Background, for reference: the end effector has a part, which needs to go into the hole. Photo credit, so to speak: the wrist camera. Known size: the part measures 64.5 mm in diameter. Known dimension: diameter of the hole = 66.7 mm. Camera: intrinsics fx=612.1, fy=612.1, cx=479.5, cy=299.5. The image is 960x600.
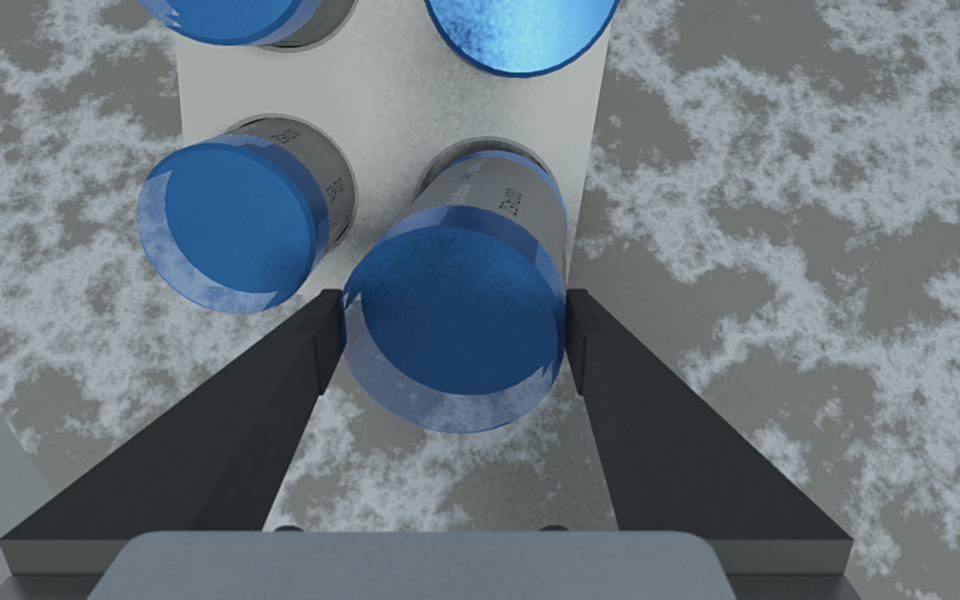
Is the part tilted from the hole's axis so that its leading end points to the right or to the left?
right
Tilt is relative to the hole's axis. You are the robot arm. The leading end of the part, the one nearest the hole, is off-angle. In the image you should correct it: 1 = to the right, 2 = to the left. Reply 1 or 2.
2
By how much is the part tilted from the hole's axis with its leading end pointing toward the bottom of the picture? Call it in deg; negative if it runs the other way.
-1
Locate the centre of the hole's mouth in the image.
[487, 213]
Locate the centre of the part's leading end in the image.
[494, 222]
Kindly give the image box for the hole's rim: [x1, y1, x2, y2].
[416, 140, 557, 279]
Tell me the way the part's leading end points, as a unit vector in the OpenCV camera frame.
[0.13, -0.40, 0.91]
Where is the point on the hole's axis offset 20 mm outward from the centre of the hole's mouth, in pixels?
[487, 224]
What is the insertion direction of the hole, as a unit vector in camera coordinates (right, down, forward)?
[0.00, -0.39, 0.92]
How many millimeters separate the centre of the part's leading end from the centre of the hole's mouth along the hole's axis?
Unclear from nearly end-on: probably 5 to 35 mm. A look from the side would help.
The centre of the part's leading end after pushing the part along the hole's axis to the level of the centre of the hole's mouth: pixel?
[493, 214]
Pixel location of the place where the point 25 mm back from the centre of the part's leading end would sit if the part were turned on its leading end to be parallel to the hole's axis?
[495, 238]
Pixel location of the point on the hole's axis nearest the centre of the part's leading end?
[487, 220]
